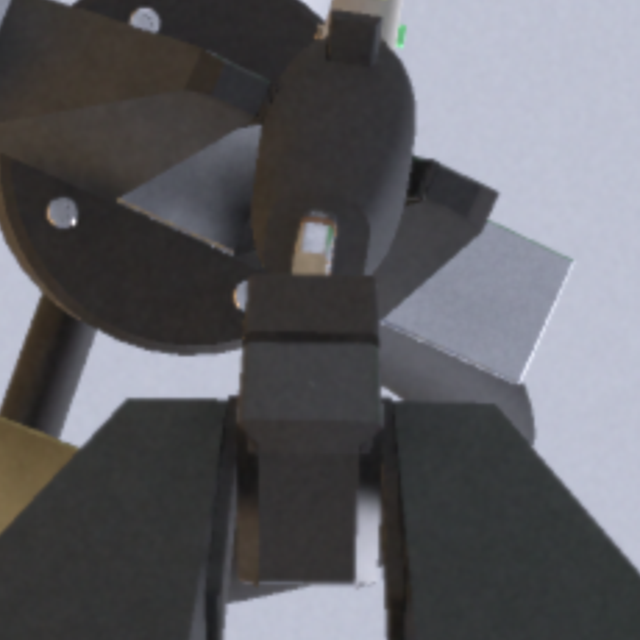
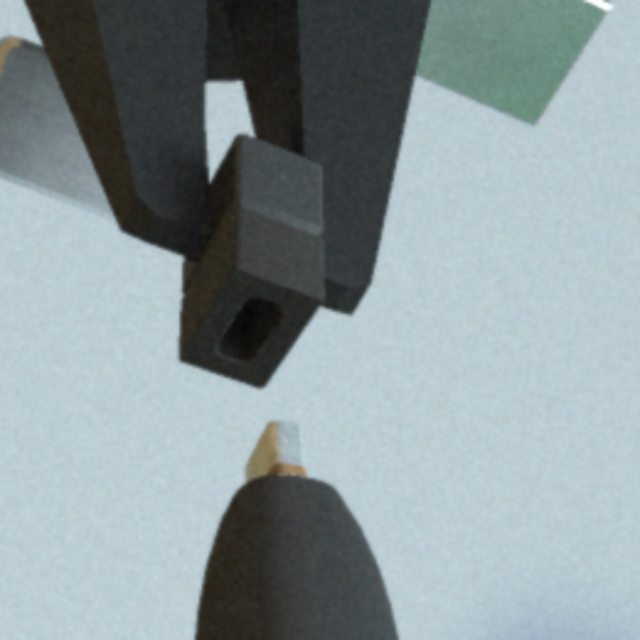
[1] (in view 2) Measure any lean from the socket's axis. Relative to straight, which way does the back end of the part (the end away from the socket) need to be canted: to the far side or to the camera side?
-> Camera side
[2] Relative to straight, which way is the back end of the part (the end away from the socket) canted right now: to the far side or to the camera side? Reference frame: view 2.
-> Far side
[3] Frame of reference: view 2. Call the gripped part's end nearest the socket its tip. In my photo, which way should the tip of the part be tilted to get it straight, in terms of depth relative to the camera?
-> Away from the camera
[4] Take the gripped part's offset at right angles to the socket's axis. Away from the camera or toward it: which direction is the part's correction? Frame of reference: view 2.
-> Away from the camera.
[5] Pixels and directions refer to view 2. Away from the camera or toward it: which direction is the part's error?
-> Toward the camera.
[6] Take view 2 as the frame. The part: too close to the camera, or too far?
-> Too close
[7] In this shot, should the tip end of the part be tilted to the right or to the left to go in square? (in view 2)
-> It should be tilted to the right.
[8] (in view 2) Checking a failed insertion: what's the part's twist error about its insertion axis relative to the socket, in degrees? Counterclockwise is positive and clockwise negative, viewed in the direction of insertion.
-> 6.2°
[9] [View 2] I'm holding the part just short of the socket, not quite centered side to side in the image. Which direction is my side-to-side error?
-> Rightward.
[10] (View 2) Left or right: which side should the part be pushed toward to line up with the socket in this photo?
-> left
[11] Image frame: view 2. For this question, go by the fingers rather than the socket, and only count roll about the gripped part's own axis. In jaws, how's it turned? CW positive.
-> +21.0°
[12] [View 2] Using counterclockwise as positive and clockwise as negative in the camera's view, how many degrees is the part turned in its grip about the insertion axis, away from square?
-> -21.0°
